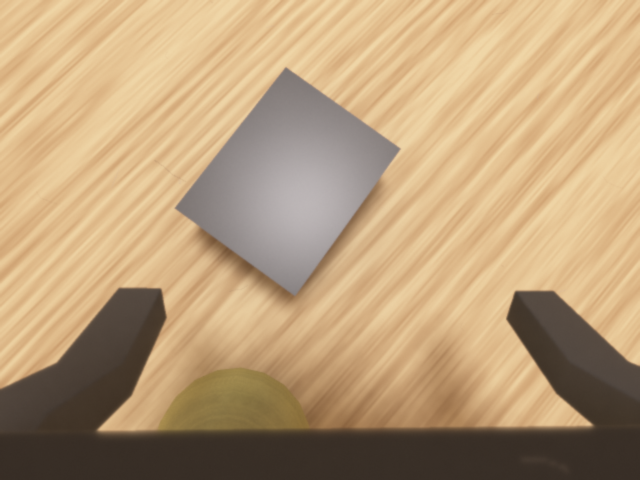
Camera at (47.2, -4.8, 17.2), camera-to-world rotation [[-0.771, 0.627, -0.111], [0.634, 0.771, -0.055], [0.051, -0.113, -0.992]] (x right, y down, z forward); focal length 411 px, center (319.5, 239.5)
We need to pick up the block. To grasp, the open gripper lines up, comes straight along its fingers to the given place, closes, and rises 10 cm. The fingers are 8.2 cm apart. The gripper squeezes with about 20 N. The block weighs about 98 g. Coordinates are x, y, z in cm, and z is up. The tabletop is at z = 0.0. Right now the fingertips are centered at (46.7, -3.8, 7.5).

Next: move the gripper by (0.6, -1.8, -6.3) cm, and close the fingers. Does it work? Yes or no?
No

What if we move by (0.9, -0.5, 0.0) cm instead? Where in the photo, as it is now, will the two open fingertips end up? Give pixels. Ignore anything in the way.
(120, 313) and (470, 314)

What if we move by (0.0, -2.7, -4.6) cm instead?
(161, 237) and (395, 240)

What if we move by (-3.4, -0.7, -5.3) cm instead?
(275, 223) and (491, 226)

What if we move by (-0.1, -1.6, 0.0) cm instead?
(127, 248) and (471, 252)

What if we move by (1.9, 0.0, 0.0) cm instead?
(94, 358) and (451, 358)

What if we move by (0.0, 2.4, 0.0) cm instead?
(228, 384) and (575, 383)
